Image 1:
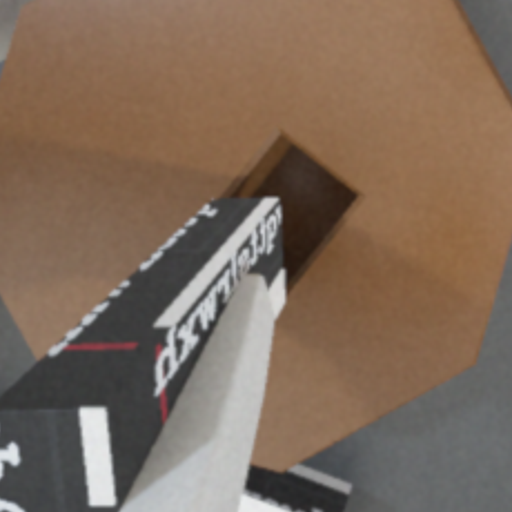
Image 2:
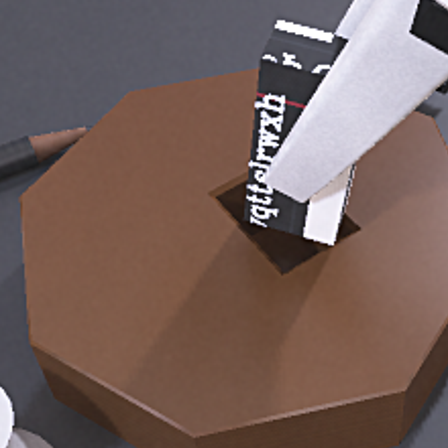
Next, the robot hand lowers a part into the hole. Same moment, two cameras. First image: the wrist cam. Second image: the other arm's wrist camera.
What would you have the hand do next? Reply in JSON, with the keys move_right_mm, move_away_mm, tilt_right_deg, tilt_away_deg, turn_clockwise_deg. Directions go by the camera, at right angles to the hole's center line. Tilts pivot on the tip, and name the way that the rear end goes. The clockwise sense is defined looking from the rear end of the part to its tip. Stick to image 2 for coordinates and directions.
{"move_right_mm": -2.9, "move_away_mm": 3.9, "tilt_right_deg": -8, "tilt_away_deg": 1, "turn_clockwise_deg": 39}
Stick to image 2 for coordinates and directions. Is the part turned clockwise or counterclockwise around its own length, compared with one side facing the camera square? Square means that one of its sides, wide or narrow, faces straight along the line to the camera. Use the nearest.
clockwise
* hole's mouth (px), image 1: (271, 223)
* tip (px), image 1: (250, 250)
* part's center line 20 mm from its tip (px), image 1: (196, 319)
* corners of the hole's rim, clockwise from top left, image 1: (278, 134), (357, 197), (264, 312), (185, 250)
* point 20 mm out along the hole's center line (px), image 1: (221, 268)
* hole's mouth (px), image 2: (282, 210)
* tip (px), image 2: (295, 213)
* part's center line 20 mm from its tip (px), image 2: (305, 155)
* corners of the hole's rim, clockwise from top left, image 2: (214, 193), (281, 157), (354, 228), (284, 269)
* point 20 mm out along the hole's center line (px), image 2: (279, 152)
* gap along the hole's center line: 3.3 mm
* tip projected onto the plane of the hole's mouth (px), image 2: (295, 222)
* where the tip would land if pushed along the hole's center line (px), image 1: (257, 244)
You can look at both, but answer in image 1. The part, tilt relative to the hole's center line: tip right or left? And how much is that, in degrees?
left, 1 degree
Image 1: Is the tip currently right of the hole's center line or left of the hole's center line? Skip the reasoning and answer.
left
